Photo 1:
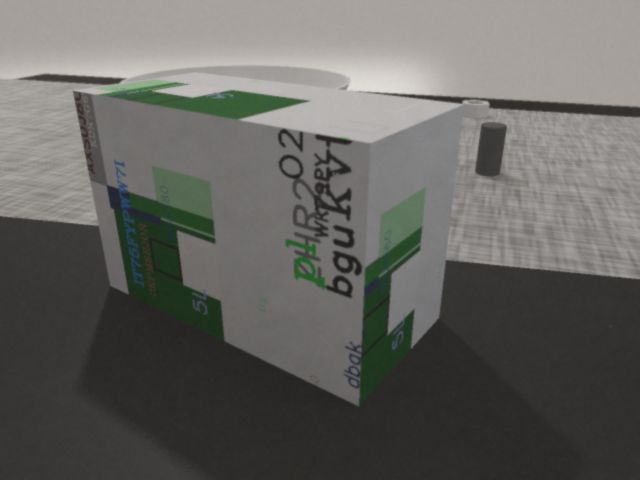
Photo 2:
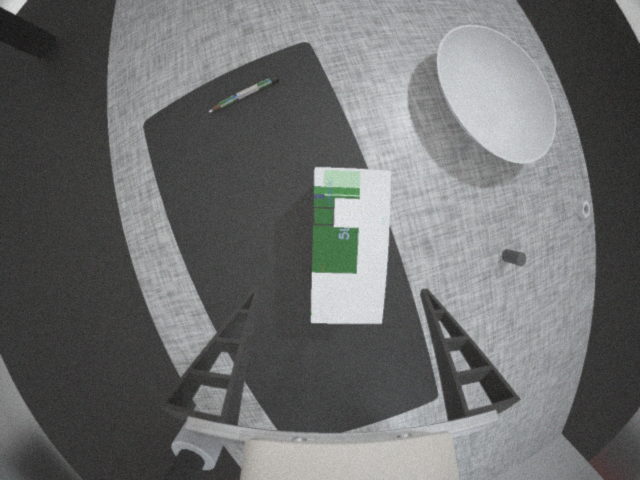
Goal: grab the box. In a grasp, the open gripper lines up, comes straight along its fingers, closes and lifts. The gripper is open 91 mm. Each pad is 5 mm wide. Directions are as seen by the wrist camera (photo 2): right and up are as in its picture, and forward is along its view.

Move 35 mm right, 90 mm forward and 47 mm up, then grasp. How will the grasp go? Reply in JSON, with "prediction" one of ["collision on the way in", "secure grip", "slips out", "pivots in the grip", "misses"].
{"prediction": "collision on the way in"}

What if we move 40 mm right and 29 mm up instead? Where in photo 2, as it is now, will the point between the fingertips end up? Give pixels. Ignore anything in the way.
(412, 240)

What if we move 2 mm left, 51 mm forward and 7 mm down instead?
(333, 288)

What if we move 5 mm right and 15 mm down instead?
(350, 318)

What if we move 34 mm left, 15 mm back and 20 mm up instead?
(275, 257)

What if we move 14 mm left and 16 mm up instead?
(317, 263)

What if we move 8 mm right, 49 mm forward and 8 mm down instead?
(346, 289)

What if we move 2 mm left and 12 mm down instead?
(339, 313)
